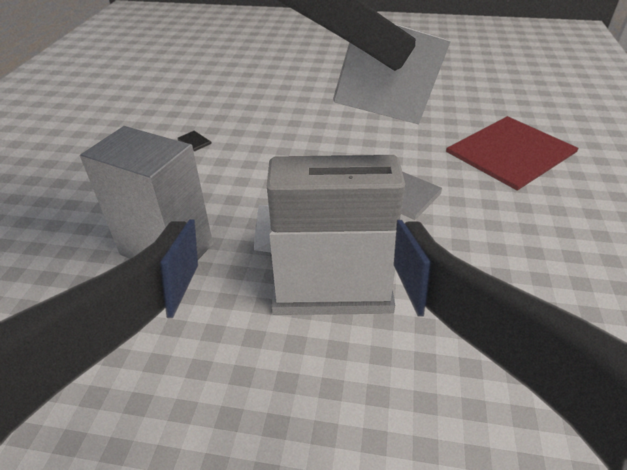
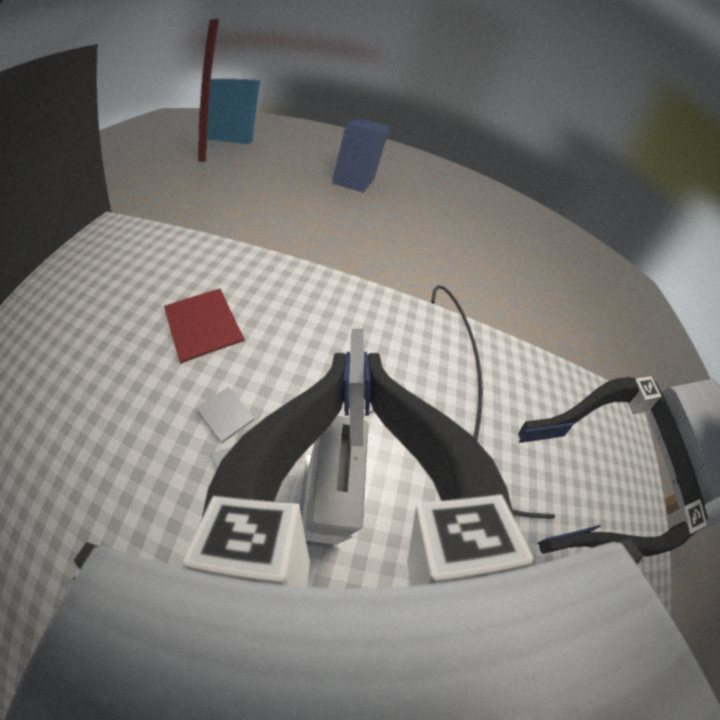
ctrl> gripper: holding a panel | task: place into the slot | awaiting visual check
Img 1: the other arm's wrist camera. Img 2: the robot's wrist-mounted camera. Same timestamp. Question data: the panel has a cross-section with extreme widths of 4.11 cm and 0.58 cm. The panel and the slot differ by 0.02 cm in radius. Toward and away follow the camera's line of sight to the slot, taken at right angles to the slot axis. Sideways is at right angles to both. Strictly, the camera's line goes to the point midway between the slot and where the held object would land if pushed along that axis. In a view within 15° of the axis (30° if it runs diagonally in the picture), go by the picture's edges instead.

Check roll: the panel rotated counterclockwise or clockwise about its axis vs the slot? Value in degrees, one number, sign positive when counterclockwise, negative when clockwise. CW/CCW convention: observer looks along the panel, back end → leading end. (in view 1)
2
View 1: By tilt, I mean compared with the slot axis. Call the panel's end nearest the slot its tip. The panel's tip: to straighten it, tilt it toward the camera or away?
Away, by 16°.
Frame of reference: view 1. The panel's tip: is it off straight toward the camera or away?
Toward, by 16°.
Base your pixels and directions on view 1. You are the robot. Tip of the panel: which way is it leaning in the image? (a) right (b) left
b
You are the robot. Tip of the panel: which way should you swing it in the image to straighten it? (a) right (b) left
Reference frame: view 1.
a
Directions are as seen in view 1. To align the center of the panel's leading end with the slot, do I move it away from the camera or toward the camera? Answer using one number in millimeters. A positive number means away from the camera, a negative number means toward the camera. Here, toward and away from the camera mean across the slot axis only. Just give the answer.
-2.0
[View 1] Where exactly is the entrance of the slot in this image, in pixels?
(350, 170)
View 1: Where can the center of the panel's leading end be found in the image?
(376, 112)
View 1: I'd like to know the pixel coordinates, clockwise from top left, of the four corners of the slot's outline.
(308, 167), (390, 166), (392, 173), (308, 174)
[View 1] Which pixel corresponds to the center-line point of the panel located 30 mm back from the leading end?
(398, 44)
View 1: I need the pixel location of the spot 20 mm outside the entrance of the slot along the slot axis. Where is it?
(351, 135)
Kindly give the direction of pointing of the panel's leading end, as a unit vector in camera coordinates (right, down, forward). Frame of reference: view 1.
[-0.26, 0.85, 0.46]
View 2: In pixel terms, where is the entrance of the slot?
(344, 456)
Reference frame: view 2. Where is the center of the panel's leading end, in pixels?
(357, 414)
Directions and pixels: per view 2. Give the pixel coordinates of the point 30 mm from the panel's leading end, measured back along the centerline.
(357, 366)
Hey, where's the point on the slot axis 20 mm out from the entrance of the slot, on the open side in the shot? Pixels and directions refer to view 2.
(352, 443)
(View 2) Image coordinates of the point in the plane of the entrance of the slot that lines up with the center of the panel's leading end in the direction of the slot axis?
(345, 439)
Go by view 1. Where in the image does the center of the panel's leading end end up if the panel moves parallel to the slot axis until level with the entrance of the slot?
(371, 169)
